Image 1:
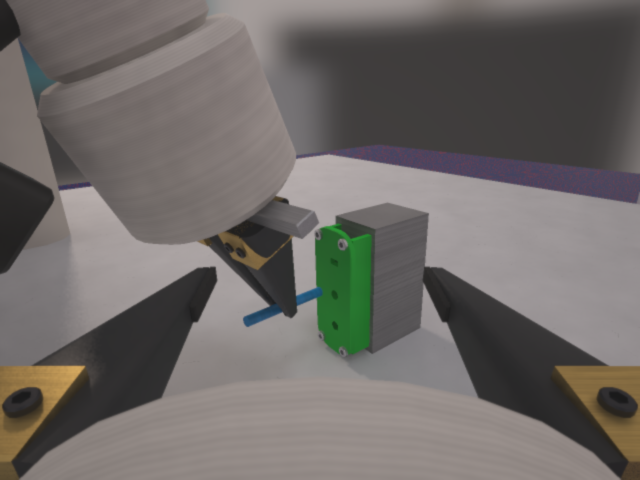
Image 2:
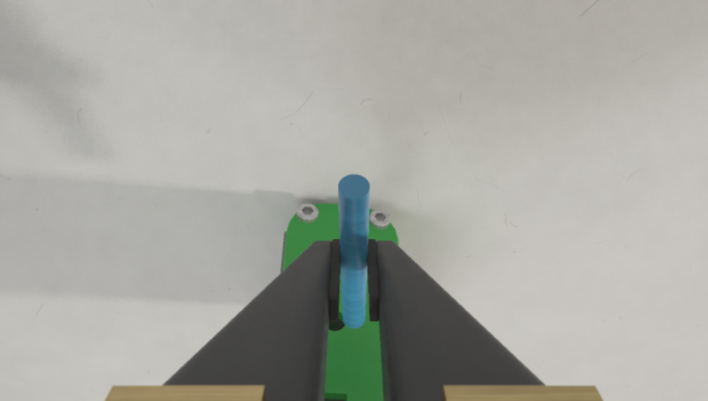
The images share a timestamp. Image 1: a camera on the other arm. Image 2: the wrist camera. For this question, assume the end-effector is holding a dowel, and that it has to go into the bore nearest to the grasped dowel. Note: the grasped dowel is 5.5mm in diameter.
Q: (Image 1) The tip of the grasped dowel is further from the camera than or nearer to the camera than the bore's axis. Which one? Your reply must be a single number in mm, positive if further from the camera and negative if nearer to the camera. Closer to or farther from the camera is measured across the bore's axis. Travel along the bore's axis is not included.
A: 1.3
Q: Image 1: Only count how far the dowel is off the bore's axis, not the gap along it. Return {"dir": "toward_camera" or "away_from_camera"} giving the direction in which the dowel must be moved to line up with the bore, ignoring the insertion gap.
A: {"dir": "toward_camera"}
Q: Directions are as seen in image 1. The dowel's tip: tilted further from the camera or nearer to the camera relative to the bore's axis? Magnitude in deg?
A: further, 9°
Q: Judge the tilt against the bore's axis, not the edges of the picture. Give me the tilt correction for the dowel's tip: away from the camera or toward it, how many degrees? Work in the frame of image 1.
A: Toward the camera, 9°
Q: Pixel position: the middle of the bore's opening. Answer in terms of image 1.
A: [334, 295]
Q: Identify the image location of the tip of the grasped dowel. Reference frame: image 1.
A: [319, 291]
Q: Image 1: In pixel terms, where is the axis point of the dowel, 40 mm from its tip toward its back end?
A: [262, 314]
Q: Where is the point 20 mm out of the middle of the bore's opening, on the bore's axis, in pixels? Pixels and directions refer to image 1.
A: [306, 306]
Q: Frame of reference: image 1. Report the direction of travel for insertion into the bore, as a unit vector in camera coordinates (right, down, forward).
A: [0.80, -0.23, 0.56]
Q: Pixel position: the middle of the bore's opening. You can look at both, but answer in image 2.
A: [334, 320]
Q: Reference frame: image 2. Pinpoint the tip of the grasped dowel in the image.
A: [354, 317]
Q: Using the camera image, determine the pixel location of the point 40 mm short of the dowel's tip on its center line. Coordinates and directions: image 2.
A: [354, 220]
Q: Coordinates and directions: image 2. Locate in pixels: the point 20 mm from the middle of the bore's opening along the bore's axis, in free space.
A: [344, 276]
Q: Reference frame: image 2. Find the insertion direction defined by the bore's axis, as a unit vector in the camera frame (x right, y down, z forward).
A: [-0.14, 0.65, 0.74]
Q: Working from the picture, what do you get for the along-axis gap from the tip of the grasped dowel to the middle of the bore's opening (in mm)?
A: 8.0 mm
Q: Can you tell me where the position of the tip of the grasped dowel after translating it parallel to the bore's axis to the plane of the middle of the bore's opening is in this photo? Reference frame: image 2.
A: [349, 333]
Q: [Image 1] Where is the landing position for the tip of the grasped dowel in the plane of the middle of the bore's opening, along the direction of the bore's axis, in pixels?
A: [330, 287]
